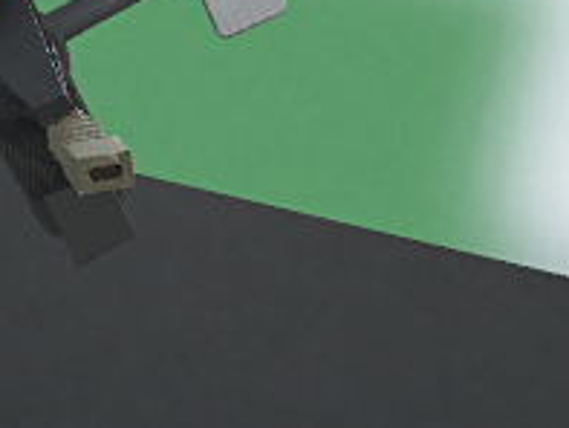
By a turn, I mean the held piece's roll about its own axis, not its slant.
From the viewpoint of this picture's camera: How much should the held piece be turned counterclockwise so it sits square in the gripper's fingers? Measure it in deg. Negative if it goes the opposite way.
+19

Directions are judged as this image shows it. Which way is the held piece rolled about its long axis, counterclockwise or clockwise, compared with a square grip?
Clockwise

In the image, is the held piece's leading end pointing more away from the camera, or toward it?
Toward

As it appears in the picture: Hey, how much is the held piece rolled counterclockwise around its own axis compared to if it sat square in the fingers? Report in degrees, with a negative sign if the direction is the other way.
-19

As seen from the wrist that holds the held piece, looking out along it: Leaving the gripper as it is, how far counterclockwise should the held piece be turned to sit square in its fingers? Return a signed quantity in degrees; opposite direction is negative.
-19
